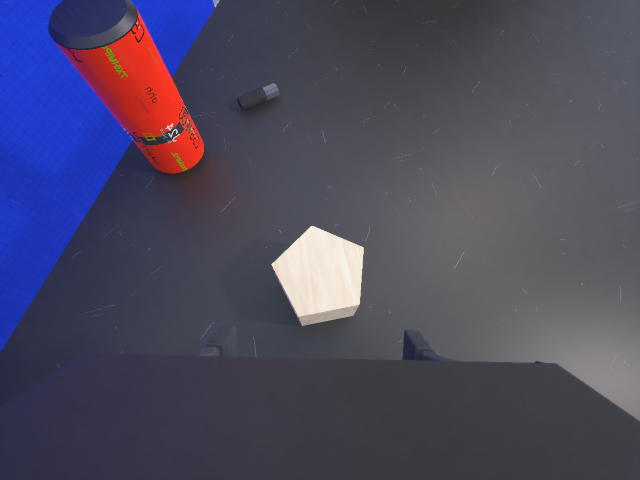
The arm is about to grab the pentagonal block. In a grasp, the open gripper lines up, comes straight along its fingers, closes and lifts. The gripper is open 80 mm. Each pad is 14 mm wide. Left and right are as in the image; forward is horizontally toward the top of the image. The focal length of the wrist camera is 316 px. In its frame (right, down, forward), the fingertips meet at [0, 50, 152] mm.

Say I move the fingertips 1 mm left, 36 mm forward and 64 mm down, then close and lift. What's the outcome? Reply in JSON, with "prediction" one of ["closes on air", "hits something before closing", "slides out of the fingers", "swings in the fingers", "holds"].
{"prediction": "holds"}

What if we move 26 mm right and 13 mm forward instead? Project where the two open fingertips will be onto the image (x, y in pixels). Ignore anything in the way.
[290, 316] and [452, 319]

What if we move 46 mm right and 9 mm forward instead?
[332, 324] and [495, 327]

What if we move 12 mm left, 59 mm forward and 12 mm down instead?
[230, 239] and [366, 242]
